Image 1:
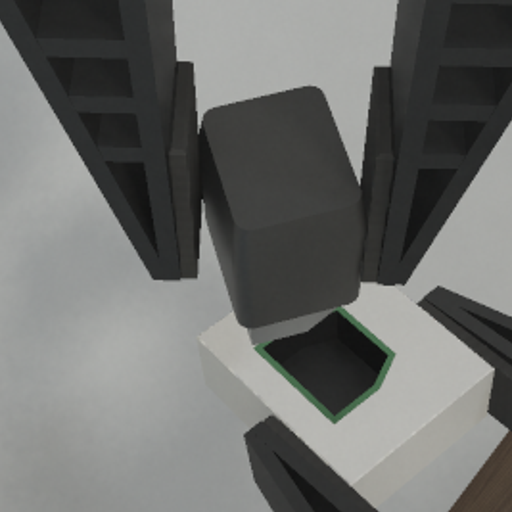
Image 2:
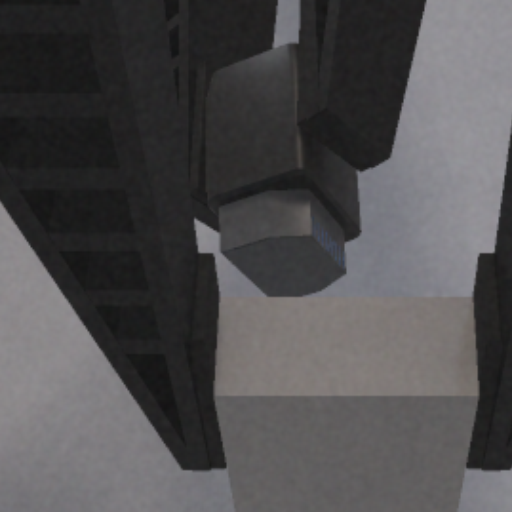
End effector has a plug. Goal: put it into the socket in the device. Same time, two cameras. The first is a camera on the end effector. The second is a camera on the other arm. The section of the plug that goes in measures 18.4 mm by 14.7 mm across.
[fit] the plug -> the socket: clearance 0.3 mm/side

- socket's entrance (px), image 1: (330, 356)
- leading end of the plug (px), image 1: (281, 284)
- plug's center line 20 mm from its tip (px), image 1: (280, 214)
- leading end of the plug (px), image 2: (288, 268)
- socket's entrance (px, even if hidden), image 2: (331, 383)
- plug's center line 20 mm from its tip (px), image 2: (283, 163)
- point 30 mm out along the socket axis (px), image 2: (332, 228)
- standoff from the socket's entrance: 24 mm
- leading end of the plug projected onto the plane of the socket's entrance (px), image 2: (285, 394)
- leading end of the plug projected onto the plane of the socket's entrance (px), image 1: (289, 369)
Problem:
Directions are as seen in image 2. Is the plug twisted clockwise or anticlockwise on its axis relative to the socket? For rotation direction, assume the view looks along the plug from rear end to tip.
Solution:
clockwise
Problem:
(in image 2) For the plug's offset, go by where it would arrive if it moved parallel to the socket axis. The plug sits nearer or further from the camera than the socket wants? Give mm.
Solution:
Further, 3 mm.
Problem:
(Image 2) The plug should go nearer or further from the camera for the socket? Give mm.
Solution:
Nearer, 3 mm.
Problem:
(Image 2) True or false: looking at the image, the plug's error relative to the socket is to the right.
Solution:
False
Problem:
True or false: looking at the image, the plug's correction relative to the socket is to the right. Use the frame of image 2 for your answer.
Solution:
True
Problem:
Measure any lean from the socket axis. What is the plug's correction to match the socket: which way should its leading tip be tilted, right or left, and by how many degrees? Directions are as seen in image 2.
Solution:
Left, 3 degrees
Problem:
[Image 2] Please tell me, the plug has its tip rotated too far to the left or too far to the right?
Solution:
Too far to the right.
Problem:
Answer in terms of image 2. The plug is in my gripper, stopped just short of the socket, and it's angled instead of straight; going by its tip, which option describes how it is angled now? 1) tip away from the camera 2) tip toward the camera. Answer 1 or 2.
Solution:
1
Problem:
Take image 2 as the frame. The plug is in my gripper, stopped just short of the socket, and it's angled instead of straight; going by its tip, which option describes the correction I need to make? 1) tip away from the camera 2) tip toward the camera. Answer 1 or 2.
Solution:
2
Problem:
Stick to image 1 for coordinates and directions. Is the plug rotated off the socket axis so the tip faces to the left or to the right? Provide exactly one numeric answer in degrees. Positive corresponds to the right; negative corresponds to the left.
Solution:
-3
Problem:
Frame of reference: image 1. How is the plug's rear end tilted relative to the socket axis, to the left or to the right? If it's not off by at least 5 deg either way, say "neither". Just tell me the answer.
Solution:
neither
